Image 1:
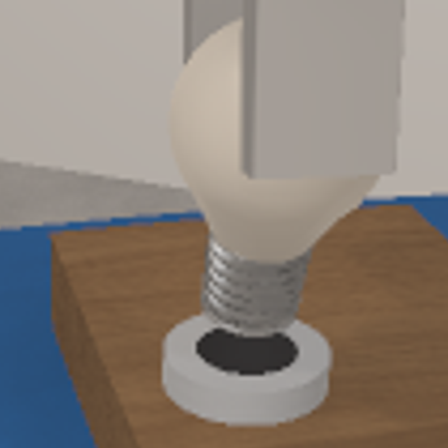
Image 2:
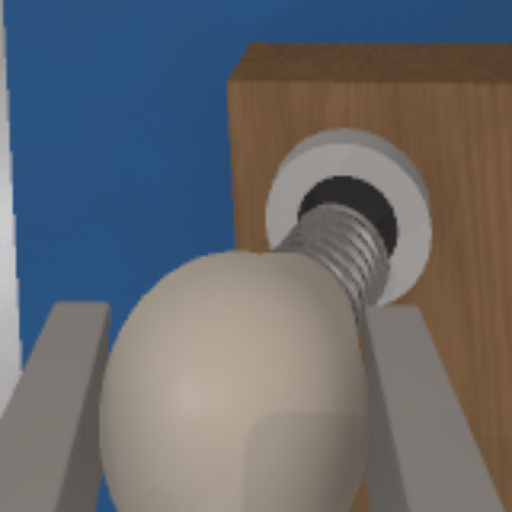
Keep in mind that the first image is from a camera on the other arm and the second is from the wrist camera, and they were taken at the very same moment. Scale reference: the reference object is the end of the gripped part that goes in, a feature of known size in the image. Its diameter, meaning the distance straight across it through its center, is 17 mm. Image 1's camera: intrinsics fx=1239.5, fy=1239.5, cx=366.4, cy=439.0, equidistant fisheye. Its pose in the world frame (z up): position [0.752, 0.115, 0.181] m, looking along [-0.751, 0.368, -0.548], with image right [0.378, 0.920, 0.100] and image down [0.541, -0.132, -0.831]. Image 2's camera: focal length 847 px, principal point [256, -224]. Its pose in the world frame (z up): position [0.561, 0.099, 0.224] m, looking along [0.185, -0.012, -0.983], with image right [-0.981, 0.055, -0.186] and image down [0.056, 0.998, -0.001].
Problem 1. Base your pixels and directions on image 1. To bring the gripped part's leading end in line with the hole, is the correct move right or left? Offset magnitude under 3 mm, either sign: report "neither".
neither
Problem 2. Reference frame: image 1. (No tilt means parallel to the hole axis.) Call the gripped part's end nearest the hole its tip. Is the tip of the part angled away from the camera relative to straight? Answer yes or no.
yes
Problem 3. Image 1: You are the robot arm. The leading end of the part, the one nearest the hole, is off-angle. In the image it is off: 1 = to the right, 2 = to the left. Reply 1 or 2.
2
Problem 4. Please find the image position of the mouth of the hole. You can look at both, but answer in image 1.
[247, 348]
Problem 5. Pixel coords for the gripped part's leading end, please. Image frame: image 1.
[249, 304]
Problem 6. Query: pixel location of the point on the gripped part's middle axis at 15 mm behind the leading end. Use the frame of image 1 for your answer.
[261, 236]
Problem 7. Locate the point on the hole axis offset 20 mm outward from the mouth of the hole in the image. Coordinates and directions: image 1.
[253, 242]
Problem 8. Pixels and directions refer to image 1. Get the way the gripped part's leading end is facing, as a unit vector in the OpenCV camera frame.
[-0.19, 0.65, 0.74]
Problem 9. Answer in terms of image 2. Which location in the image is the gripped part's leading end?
[342, 253]
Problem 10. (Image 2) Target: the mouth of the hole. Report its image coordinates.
[347, 226]
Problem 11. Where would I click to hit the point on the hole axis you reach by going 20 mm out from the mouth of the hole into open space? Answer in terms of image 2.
[336, 296]
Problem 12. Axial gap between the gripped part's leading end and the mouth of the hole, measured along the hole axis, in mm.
8.6 mm
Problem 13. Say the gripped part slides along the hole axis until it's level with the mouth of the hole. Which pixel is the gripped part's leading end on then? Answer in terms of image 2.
[346, 225]
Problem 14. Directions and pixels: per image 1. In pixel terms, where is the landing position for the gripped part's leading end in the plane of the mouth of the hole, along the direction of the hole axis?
[246, 349]
